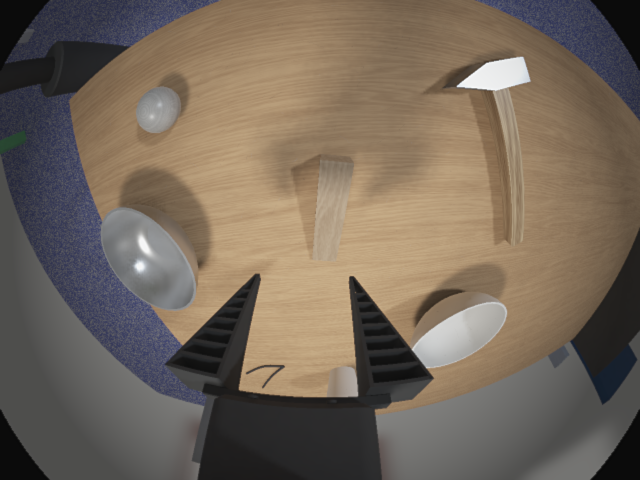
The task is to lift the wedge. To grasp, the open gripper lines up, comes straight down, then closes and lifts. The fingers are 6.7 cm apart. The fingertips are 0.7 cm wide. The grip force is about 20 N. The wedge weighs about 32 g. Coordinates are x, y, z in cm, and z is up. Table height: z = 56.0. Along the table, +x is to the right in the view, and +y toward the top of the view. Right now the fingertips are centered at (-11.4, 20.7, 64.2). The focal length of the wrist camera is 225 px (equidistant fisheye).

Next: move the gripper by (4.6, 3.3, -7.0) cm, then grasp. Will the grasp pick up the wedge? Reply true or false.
false

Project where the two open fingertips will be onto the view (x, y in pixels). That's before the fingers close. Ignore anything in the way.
(320, 200) and (390, 202)

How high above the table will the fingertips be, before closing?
1.2 cm
